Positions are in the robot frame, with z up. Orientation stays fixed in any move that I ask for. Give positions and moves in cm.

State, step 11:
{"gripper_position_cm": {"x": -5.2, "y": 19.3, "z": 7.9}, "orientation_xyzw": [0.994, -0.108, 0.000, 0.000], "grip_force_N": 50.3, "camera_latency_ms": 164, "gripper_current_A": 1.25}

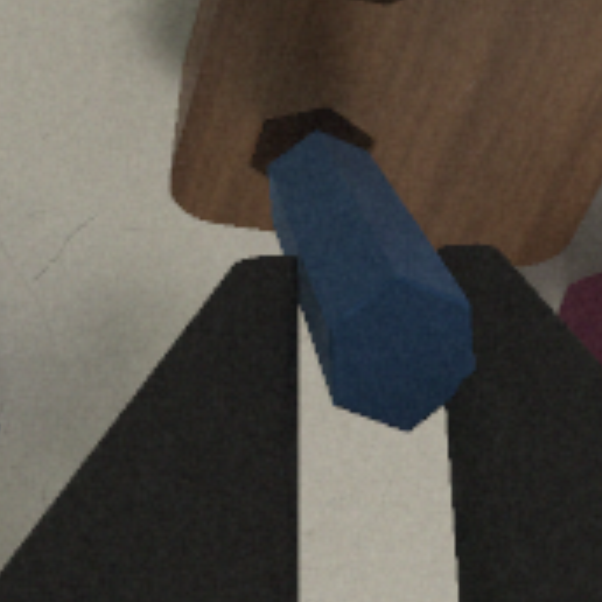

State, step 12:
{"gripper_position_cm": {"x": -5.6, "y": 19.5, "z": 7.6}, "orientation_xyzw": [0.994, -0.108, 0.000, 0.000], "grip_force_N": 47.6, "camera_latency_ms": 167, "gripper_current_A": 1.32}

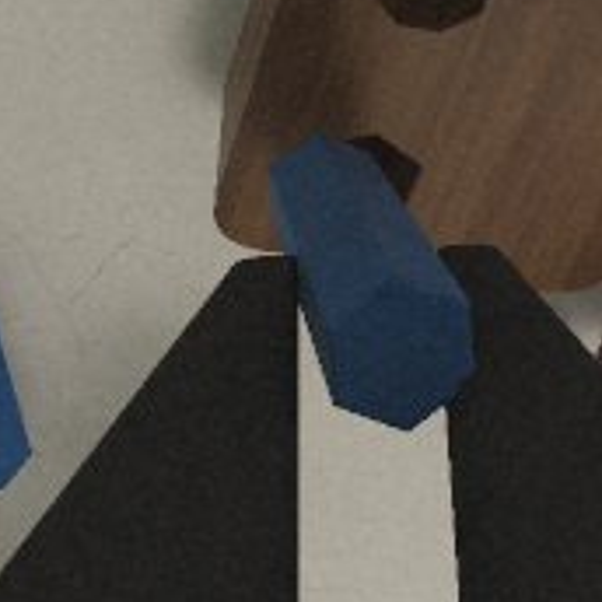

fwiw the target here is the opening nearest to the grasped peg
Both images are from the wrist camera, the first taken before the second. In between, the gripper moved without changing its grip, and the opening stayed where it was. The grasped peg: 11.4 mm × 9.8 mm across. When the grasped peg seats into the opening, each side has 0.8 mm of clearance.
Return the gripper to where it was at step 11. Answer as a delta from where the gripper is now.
{"x": 0.4, "y": -0.2, "z": 0.3}
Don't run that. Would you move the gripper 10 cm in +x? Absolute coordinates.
{"x": 4.4, "y": 19.5, "z": 7.6}
